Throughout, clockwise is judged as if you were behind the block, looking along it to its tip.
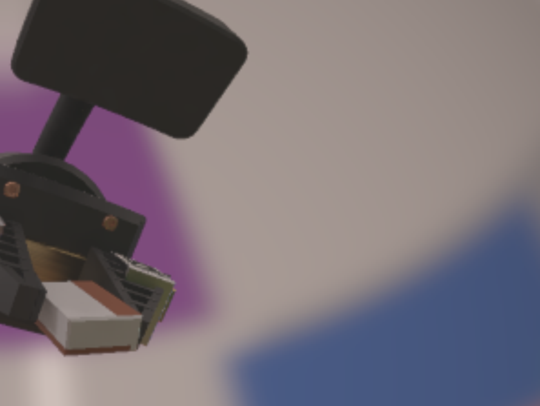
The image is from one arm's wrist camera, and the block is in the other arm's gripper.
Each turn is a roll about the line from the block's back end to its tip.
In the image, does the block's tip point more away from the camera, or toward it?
Toward

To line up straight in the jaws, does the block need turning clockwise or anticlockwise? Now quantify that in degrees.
Anticlockwise, 15°
